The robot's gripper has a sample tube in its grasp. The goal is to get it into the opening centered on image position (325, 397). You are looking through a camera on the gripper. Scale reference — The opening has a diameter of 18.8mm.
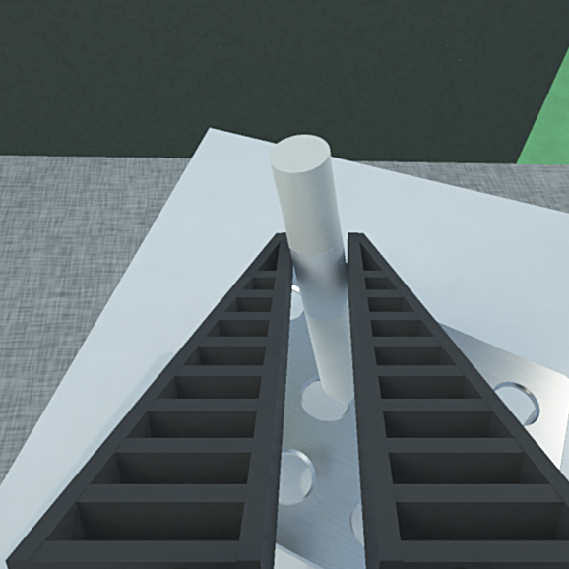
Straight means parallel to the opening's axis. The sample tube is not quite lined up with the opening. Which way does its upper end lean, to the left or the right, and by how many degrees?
To the left, 14.8°
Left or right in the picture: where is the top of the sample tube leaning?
Left
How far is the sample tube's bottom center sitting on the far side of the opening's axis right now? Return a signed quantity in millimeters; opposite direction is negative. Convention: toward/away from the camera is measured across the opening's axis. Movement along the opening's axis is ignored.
-11.6
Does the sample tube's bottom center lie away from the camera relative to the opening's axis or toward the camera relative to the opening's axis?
Toward
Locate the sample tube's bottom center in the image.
(345,399)
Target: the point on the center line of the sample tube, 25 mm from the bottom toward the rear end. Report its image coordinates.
(338,360)
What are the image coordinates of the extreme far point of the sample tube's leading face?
(346,395)
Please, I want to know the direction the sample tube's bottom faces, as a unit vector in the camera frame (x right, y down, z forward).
[0.13, 0.71, 0.69]
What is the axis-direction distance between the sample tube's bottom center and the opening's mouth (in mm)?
21.7
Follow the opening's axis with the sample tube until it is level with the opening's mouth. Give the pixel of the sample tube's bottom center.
(336,428)
